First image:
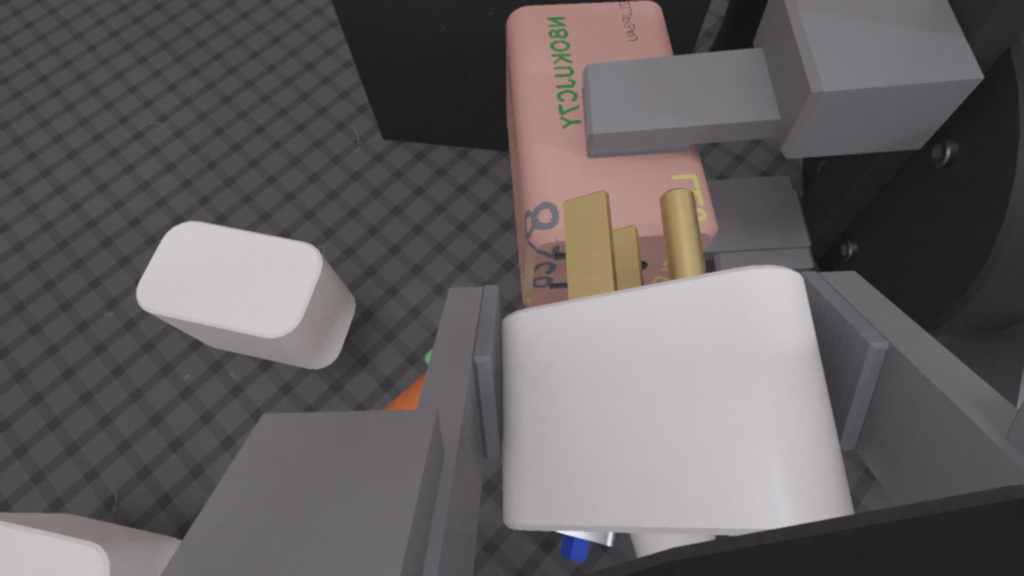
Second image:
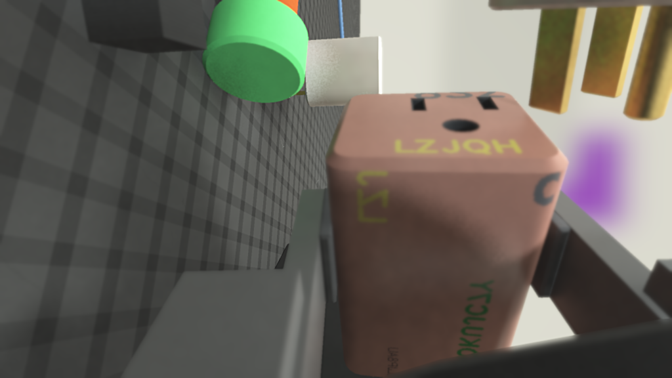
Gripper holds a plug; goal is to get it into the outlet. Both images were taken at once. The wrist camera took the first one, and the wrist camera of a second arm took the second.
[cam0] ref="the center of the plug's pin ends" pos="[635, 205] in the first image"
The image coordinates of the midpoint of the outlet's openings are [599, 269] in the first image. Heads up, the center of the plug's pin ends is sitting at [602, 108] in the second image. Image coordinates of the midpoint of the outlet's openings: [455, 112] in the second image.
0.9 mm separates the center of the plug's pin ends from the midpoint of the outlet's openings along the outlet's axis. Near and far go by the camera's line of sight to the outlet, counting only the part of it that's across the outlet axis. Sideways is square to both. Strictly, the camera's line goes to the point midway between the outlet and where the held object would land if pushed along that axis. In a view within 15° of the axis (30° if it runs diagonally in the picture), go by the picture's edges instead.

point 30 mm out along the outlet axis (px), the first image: [625, 435]
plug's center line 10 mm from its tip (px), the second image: [617, 43]
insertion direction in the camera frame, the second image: [0.07, 0.85, 0.53]
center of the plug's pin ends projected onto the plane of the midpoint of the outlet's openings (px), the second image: [601, 114]
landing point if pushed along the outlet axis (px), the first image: [634, 200]

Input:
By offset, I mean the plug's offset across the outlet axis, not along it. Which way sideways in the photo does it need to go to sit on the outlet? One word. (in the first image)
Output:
left

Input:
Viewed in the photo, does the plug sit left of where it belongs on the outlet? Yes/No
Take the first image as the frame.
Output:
No

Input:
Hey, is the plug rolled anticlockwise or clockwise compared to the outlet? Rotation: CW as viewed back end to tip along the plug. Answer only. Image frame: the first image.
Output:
anticlockwise

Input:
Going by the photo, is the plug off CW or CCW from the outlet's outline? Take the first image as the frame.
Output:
It's off 31° CCW.

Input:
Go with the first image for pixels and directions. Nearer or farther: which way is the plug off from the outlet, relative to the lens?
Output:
Nearer

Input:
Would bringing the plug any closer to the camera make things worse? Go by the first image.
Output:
Yes

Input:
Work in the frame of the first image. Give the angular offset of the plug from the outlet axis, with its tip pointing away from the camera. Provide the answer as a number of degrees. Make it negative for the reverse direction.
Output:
-3

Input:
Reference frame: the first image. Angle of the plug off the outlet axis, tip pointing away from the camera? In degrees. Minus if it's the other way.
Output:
-3

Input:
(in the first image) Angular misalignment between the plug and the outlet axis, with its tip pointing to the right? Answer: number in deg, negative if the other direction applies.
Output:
4

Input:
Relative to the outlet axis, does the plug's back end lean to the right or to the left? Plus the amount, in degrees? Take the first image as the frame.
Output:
4° left
